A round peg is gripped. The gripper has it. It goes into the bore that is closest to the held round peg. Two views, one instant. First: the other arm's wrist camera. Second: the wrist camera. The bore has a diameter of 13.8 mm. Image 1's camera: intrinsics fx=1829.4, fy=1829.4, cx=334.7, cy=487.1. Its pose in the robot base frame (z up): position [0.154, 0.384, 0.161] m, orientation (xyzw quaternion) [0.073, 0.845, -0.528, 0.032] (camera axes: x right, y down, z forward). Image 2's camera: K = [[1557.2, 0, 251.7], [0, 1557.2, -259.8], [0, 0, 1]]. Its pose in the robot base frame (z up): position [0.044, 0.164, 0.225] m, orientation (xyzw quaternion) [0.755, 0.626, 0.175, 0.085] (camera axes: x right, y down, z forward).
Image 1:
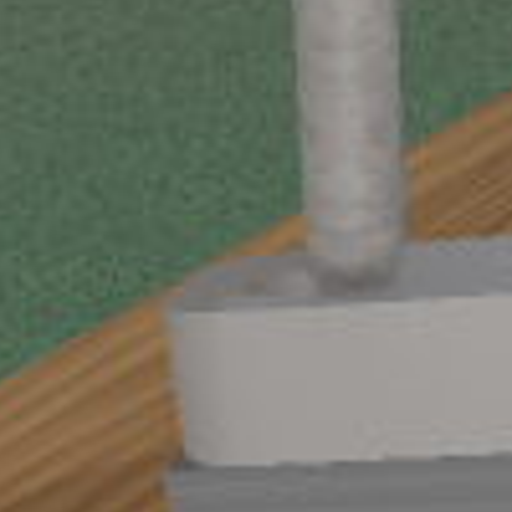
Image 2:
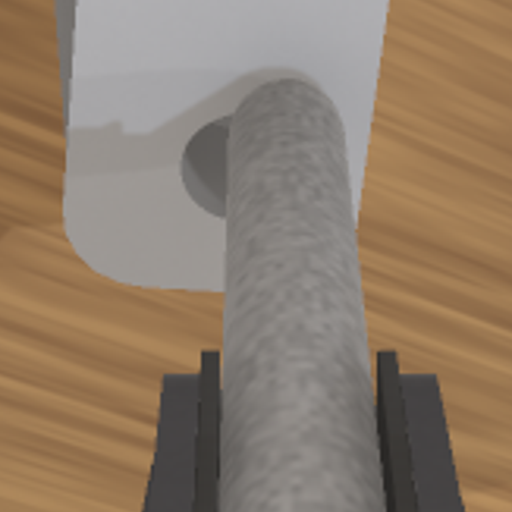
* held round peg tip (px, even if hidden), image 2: (285, 109)
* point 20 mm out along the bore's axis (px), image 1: (281, 120)
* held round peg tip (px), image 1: (357, 283)
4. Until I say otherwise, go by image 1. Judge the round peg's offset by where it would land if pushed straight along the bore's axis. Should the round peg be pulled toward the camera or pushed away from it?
pushed
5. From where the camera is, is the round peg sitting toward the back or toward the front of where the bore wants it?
front
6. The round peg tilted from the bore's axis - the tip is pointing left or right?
left
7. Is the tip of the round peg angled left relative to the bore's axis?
yes
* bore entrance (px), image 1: (300, 282)
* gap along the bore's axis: 0.2 mm
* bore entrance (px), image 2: (244, 168)
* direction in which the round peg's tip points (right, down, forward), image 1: [0.05, 0.95, 0.30]
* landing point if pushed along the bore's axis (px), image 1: (357, 285)
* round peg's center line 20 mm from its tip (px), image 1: (350, 116)
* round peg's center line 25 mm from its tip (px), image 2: (291, 248)
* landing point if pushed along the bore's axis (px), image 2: (285, 108)
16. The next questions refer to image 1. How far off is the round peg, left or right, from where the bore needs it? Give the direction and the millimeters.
6.9 mm right
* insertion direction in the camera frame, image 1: [0.11, 0.94, 0.32]
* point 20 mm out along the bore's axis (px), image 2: (249, 291)
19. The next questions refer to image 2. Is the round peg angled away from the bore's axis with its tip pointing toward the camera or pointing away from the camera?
away
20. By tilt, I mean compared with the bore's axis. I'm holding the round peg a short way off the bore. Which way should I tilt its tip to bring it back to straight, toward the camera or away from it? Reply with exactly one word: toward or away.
toward
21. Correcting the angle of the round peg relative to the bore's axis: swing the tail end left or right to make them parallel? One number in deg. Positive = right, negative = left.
1.5
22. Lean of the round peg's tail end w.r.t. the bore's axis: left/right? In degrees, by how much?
1.5° left
